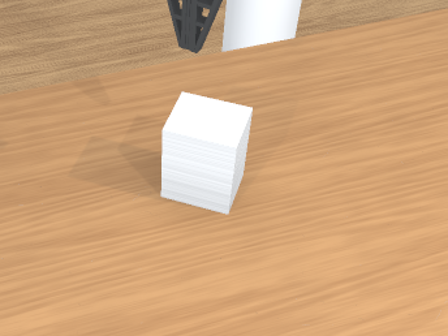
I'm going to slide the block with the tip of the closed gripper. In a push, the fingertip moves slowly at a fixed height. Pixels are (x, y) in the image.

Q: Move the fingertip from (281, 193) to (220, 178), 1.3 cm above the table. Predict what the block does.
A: It slides along with almost no turn.
